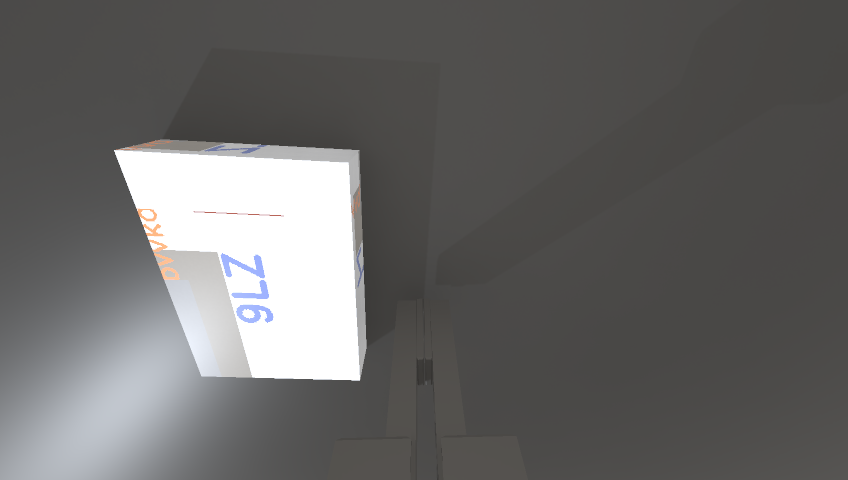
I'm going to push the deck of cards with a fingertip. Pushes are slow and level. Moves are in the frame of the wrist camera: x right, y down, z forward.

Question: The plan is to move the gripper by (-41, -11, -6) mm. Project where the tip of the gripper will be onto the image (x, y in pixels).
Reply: (308, 283)

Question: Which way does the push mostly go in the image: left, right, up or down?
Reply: left

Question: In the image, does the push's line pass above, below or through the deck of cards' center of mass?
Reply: Through it

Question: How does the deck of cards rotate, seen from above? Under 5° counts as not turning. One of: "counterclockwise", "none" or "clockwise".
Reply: none
